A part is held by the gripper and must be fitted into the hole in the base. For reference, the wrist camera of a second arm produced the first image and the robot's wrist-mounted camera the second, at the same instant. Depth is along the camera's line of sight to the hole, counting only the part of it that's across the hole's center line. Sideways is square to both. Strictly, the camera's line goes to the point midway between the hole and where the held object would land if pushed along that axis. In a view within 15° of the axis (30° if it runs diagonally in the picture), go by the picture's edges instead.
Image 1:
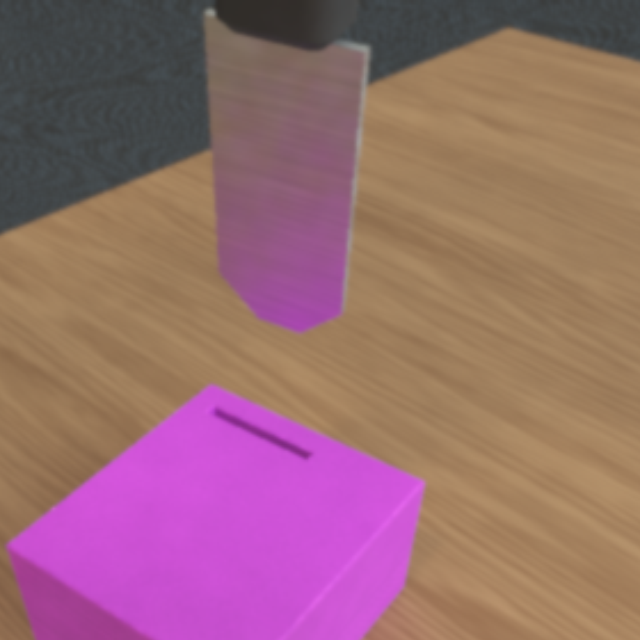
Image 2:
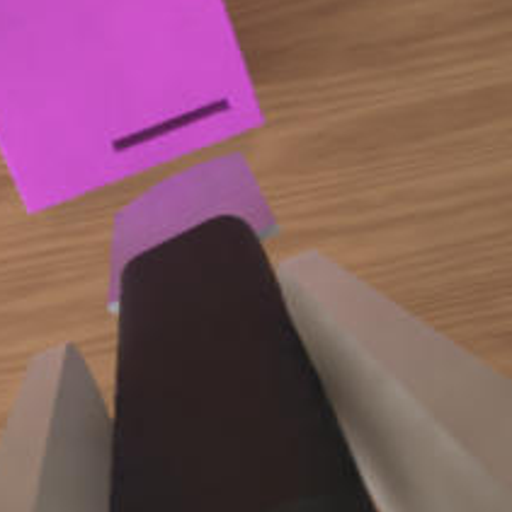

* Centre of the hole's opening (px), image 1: [259, 431]
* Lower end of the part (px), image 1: [279, 324]
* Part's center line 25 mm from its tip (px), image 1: [281, 208]
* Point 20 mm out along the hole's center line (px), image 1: [259, 353]
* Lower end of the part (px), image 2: [176, 176]
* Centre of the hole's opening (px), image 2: [172, 125]
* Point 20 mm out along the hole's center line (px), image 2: [187, 152]
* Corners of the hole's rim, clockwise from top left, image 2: [112, 142], [228, 97], [231, 108], [117, 152]
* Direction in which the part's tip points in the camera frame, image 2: [0.05, -0.20, 0.98]
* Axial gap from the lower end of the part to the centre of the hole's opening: 27.5 mm
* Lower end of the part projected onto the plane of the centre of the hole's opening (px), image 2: [157, 136]
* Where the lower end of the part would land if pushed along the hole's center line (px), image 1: [276, 435]
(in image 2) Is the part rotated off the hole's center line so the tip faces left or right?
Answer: Right
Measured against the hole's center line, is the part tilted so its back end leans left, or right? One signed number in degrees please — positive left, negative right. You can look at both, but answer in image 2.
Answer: +3.5
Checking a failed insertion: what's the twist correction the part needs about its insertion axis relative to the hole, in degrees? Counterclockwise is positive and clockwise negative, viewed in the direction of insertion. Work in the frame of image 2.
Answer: -7.1°
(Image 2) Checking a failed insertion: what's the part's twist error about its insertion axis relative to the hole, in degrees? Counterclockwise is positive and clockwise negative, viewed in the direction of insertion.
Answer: 7.1°
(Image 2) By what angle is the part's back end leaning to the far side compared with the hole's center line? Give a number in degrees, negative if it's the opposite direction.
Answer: -7.7
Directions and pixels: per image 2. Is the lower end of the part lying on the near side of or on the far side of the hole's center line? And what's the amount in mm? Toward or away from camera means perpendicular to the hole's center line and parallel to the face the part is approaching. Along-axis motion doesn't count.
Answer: Far side, 0.6 mm
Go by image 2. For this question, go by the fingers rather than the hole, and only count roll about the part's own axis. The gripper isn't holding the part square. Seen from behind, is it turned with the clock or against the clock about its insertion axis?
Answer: It's turned against the clock.
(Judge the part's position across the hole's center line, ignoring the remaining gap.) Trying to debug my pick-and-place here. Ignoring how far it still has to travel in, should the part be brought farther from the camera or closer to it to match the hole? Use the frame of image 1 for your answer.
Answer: Farther
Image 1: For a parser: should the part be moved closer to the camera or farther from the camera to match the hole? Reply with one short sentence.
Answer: It should be moved farther from the camera.
